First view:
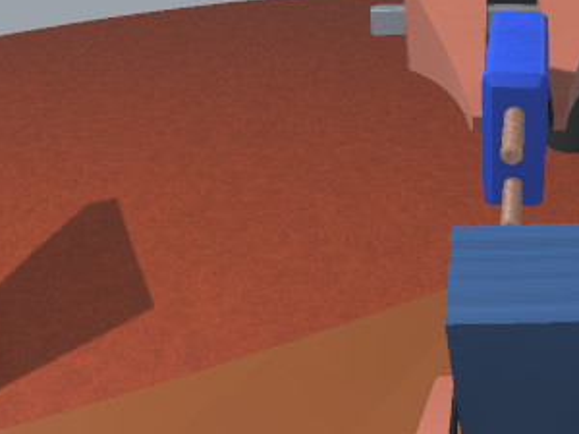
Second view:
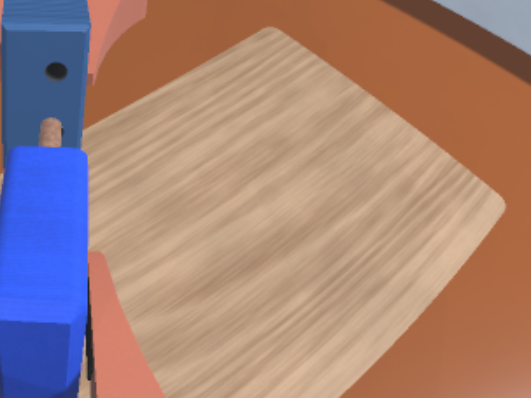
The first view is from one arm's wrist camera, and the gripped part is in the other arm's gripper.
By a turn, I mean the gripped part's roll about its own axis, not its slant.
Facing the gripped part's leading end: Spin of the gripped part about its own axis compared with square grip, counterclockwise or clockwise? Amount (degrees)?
0°
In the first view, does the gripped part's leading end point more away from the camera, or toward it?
toward
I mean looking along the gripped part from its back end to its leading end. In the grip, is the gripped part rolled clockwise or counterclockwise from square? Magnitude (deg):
0°
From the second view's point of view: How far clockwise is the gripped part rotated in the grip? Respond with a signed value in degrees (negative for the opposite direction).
0
